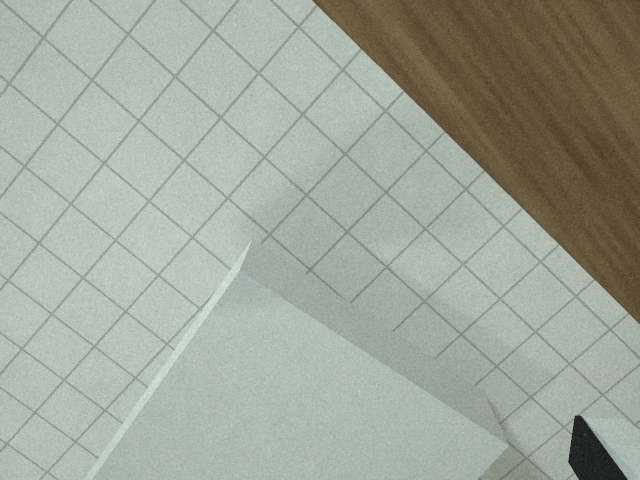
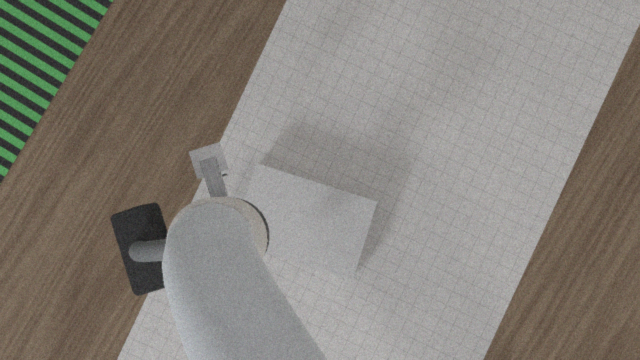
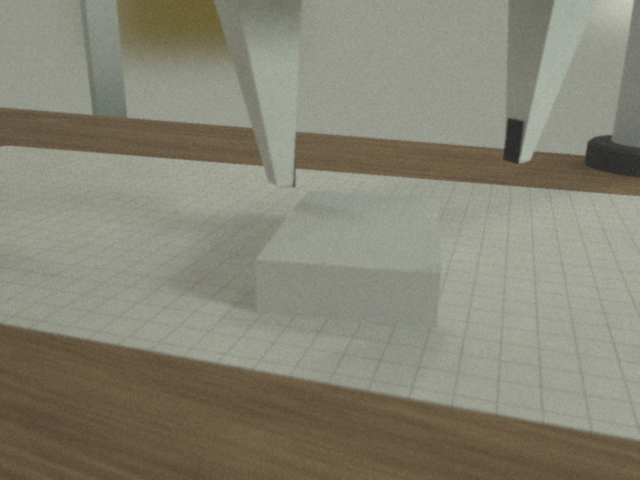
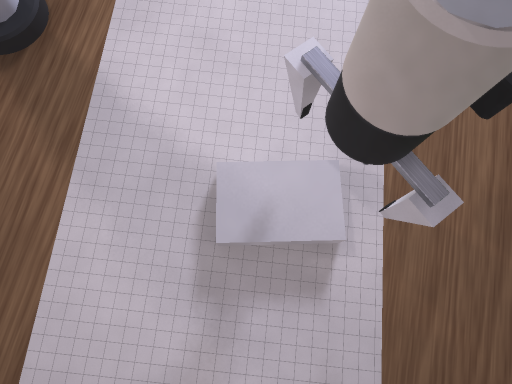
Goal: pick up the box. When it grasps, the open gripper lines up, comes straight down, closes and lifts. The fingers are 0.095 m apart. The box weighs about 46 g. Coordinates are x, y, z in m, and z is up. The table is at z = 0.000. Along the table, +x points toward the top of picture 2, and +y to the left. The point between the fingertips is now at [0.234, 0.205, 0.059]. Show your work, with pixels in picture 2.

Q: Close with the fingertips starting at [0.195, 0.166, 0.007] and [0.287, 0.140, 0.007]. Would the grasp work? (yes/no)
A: Open fingertips: [289, 273] and [319, 169]
Their height above the table: 0.007 m
Way in: clear.
The fingers overlap it by 0.016 m from their tips.
Width at the pads: 0.071 m
Once gripped, the pads press on it head-on.
Weight: about 46 g
Center of mass: [304, 221], 0.001 m horizontally from the middle of where it's gripped
The pads can hold that.
Answer: yes
